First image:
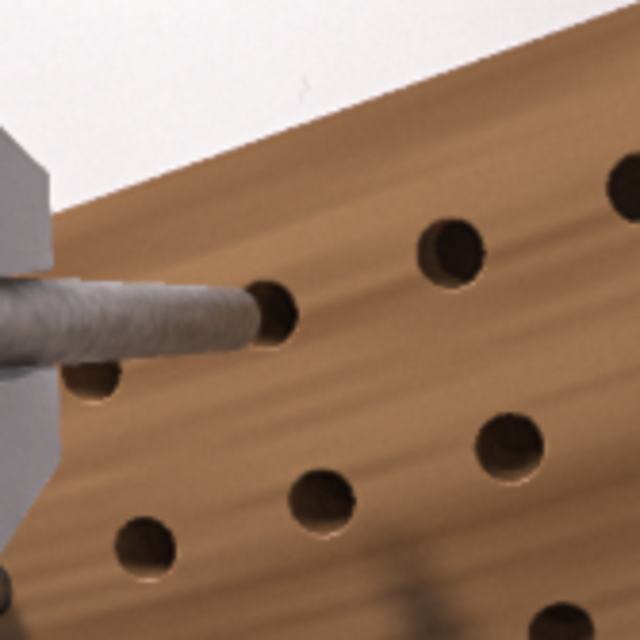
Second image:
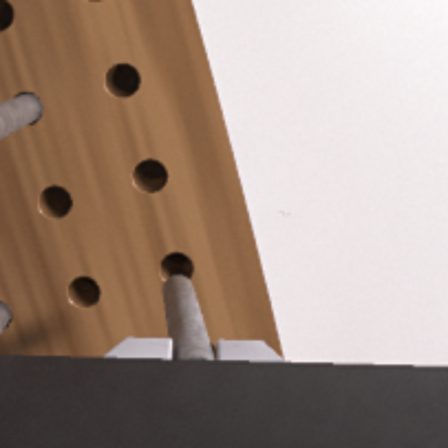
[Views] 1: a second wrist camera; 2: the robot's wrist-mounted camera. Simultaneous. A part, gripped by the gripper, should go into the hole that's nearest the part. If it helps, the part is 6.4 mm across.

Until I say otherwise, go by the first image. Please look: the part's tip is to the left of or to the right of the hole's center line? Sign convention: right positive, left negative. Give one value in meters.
0.0000
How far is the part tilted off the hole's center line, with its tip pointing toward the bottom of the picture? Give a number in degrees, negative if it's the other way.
4
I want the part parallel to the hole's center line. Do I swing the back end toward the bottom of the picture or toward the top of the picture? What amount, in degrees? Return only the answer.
down, 4 degrees
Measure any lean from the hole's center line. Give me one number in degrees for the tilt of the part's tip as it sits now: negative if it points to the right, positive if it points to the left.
-5°
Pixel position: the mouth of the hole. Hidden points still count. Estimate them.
(265, 315)
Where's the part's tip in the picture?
(230, 319)
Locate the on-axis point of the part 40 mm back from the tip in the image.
(48, 322)
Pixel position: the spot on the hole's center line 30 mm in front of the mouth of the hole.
(188, 341)
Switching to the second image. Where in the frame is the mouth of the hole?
(176, 268)
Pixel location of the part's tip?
(177, 290)
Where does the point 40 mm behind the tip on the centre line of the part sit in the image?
(190, 348)
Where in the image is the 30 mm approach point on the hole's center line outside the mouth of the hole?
(171, 314)
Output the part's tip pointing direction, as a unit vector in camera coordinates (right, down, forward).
[-0.04, -0.33, 0.94]
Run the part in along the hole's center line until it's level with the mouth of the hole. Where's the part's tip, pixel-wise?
(179, 269)
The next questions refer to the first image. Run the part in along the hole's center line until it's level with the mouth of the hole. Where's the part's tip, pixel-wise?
(265, 308)
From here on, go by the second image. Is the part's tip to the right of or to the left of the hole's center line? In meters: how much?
right, 0.0008 m
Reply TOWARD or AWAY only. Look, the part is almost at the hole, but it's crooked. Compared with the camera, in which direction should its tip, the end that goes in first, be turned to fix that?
TOWARD
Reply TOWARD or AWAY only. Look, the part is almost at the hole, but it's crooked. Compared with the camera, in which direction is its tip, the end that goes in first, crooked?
AWAY
